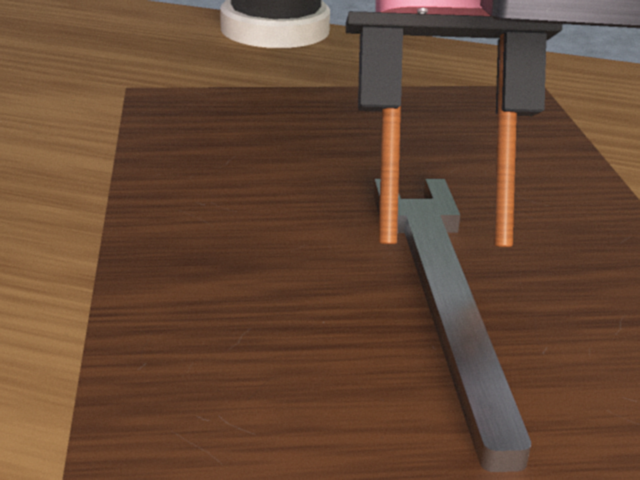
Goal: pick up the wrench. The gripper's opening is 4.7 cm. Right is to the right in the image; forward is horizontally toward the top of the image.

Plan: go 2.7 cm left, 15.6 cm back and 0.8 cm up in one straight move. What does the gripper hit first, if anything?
Nothing
